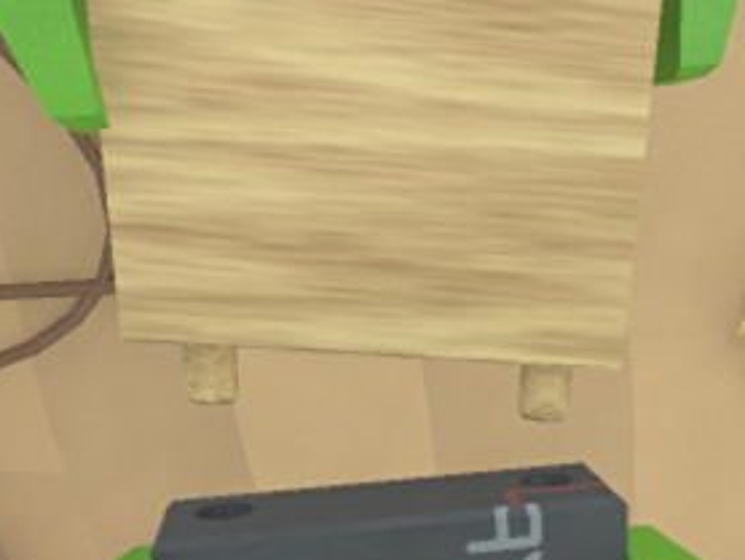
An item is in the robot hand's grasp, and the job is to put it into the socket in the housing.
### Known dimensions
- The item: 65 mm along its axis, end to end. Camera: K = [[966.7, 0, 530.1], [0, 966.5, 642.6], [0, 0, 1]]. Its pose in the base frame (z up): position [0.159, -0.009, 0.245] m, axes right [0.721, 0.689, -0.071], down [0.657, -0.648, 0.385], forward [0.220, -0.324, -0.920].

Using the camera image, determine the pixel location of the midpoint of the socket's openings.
[390, 495]

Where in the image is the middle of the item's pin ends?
[380, 409]

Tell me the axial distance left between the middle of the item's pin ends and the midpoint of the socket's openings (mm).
11.1 mm

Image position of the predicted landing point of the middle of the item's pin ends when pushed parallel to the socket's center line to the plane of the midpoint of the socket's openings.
[388, 489]

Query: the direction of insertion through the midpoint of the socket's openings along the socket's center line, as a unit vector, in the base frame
[0.71, -0.70, -0.06]

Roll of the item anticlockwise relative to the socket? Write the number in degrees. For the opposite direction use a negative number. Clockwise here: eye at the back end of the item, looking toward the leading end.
-7

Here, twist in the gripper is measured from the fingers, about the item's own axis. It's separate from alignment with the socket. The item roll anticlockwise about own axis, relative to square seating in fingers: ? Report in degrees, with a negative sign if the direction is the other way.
-7

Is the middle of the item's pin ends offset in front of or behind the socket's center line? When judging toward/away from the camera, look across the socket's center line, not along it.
behind

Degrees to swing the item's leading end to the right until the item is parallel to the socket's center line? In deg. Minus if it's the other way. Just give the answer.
6

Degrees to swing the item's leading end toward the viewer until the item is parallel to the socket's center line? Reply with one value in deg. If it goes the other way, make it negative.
0

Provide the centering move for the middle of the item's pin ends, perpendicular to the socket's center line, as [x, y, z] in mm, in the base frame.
[0.7, 0.5, 2.8]

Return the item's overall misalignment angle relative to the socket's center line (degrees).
6°
